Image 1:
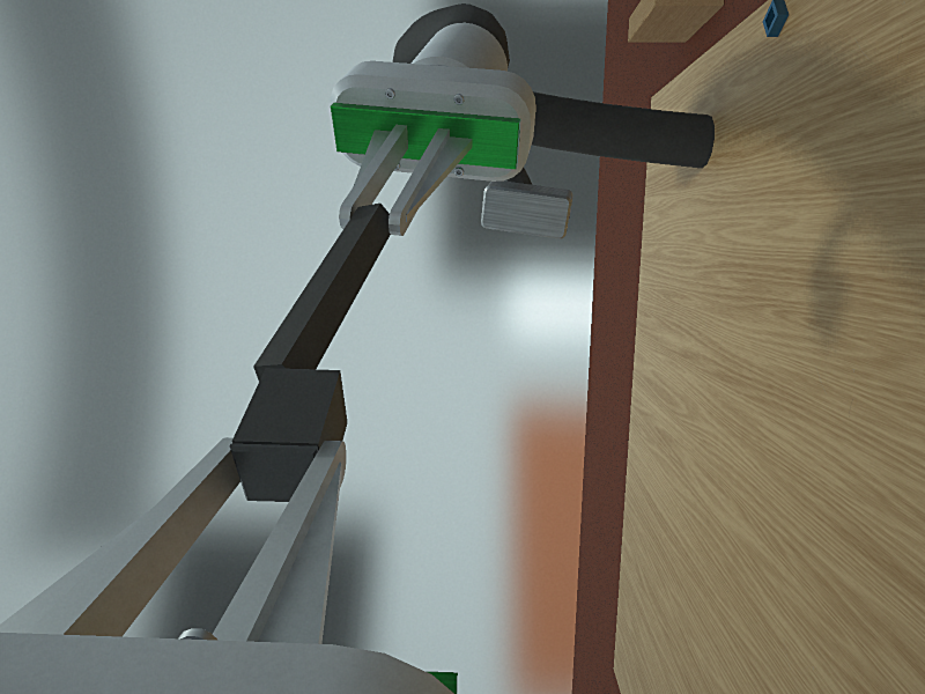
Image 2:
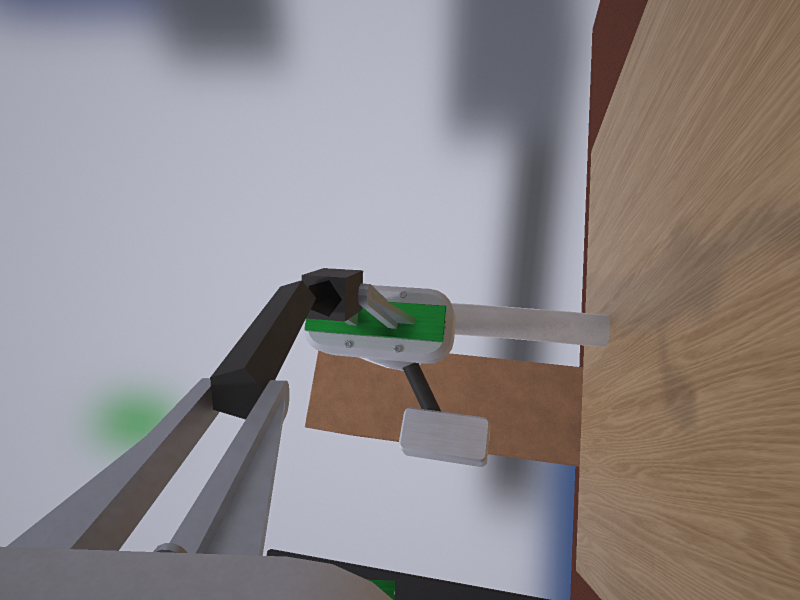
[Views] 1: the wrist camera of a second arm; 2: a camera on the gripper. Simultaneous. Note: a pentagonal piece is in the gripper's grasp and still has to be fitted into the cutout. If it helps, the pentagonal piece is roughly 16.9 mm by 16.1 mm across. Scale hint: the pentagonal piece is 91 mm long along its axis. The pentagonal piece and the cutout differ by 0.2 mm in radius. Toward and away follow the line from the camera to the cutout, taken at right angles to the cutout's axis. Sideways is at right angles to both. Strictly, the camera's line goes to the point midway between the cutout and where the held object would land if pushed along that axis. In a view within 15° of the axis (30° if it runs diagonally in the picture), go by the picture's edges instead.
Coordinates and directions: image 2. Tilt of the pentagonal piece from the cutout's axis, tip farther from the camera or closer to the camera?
Farther

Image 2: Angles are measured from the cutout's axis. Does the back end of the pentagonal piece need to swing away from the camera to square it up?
Yes

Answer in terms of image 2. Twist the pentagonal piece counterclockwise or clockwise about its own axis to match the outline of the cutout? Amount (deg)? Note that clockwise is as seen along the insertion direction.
0 deg

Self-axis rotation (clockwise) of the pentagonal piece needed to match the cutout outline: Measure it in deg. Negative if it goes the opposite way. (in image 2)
0

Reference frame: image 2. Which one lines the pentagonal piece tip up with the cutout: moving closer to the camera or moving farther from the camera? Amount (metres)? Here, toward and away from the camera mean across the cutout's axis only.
0.0090 m closer

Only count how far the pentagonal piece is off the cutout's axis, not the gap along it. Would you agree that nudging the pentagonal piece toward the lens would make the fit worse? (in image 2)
No

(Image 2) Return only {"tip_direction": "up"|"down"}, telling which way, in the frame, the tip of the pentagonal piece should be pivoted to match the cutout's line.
{"tip_direction": "down"}

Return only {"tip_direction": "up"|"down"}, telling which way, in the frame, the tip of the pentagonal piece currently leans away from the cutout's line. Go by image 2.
{"tip_direction": "up"}
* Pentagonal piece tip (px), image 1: [279, 382]
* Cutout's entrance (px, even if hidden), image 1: [307, 396]
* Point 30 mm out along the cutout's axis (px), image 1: [328, 336]
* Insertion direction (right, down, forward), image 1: [-0.03, 0.60, -0.80]
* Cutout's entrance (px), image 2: [323, 298]
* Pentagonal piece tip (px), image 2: [296, 297]
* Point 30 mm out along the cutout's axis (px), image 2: [298, 310]
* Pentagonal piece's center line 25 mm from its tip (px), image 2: [285, 316]
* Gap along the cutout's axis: 0.0066 m
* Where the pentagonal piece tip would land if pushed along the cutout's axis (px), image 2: [302, 295]
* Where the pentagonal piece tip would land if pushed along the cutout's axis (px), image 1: [273, 396]

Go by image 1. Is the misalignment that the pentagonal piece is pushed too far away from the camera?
Yes
